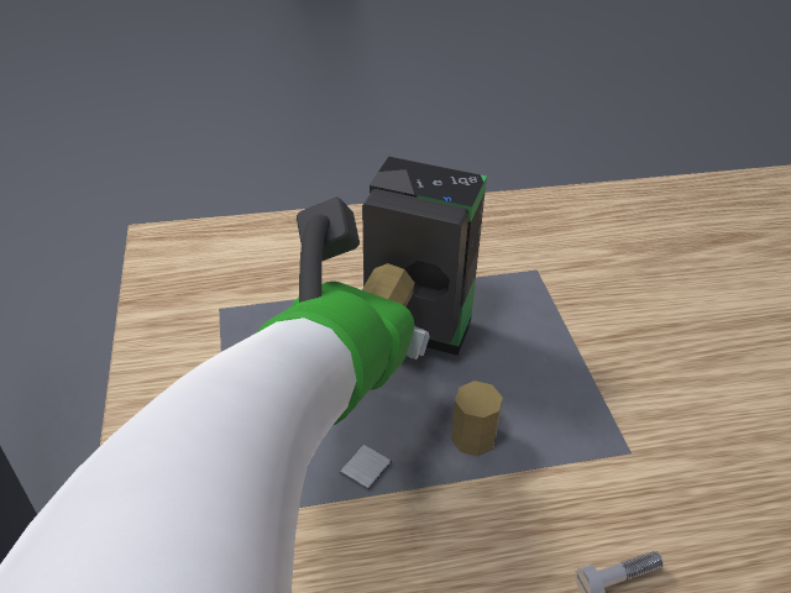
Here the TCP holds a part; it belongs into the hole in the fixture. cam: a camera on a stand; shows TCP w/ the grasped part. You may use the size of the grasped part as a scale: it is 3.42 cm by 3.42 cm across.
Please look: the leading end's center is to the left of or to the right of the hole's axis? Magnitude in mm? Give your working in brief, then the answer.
Leading end at (393, 282), hole at (426, 281)
Gap along the axis ≈ 9.6 mm
Pushed straight in, it lands at (397, 274)
Its miss has a component of 28.9 px to the left
Scale that way ≈ 1.25 px/mm
Offset = 28.9 / 1.25 = 23.1 mm
=> Left, 23.1 mm

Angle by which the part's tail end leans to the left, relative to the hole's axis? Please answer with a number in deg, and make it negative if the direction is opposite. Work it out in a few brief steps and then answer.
Leading end at (393, 282)
20 mm back along its center line: (384, 297)
If it were straight, that would be at (384, 297)
The difference has a component of 0.2 px to the left
At about 1.28 px/mm, that's 0.2 / 1.28 = 0.2 mm
Its tail end leans asin(0.2 / 20) = 1° that way, so its leading end points to the right
=> 1
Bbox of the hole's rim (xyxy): [404, 262, 448, 300]
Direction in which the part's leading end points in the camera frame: [0.34, -0.63, 0.70]
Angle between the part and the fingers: 30°
